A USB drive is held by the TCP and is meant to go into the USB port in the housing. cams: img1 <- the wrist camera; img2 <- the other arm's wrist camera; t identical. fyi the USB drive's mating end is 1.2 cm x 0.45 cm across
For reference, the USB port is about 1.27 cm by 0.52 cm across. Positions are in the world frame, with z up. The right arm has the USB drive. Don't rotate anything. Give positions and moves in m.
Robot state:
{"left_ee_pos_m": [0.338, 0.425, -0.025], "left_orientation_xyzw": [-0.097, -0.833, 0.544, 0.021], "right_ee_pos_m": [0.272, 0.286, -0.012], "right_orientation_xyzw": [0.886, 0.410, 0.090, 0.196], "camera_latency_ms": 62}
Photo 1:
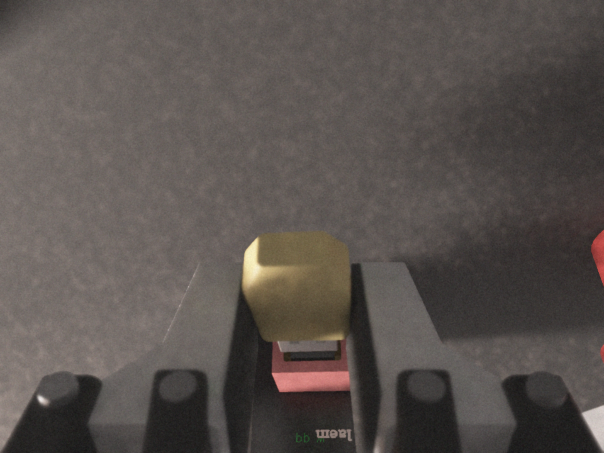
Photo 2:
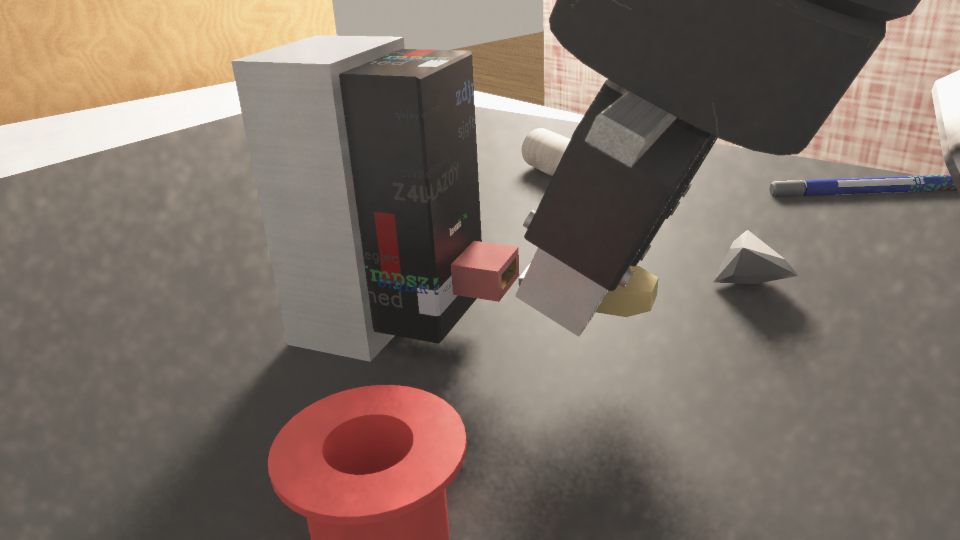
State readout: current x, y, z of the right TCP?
[0.272, 0.286, -0.012]

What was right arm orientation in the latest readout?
[0.886, 0.410, 0.090, 0.196]

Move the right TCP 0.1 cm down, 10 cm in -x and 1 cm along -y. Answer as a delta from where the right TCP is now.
[-0.100, -0.010, -0.001]
